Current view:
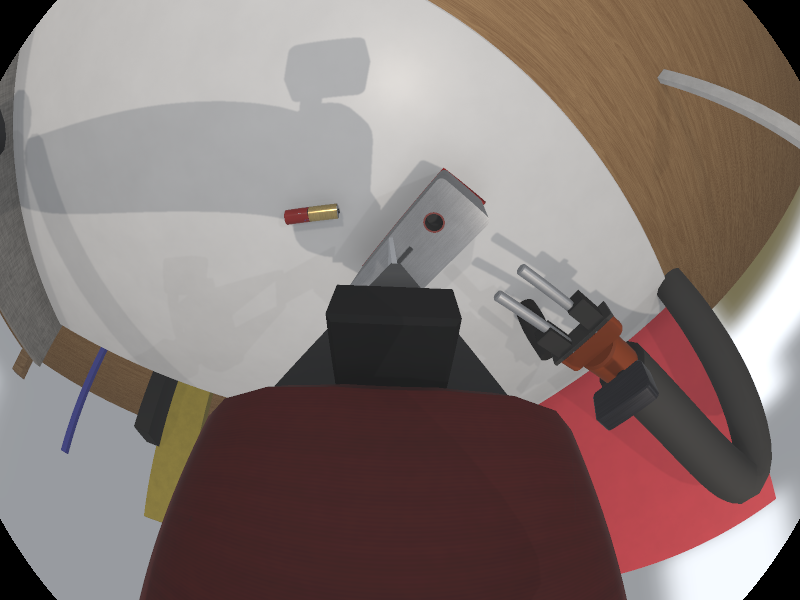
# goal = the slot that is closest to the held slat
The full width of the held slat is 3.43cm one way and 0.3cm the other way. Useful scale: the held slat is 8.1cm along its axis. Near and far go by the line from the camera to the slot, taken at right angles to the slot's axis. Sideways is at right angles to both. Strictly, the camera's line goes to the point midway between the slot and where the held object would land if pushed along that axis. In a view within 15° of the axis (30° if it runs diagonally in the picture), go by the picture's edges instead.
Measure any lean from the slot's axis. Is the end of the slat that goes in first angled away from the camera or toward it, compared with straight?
away
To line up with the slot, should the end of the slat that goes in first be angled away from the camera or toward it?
toward
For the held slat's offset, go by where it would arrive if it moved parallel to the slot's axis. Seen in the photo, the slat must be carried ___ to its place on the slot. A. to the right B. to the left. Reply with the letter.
A
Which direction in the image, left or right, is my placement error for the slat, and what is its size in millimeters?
Left, 7 mm
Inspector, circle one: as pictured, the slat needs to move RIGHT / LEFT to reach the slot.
Right
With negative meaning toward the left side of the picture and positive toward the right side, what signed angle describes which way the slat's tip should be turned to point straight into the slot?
+11°
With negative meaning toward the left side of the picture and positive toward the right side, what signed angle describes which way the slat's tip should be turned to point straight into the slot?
+11°
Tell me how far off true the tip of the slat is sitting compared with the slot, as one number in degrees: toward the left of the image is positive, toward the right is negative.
11°
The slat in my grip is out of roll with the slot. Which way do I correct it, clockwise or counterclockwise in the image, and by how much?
Clockwise, by 35°.
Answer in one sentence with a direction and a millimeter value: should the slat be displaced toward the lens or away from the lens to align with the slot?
It should be displaced 7 mm away from the lens.
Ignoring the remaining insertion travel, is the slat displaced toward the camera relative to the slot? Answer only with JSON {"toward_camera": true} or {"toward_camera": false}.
{"toward_camera": true}
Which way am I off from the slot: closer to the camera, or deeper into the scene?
Closer to the camera.
